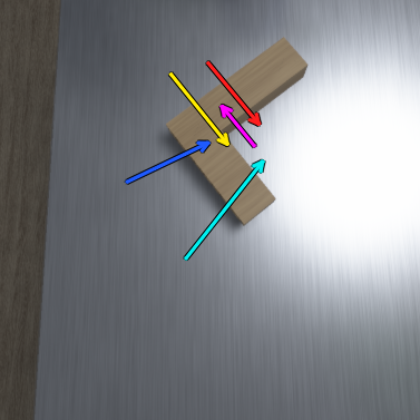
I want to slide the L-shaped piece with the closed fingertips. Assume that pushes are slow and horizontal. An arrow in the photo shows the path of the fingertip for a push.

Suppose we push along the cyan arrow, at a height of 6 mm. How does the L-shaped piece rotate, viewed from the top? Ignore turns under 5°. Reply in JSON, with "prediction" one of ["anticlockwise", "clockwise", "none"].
{"prediction": "anticlockwise"}

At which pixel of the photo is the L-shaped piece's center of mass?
(236, 127)

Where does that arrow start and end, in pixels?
From (185, 258) to (262, 161)
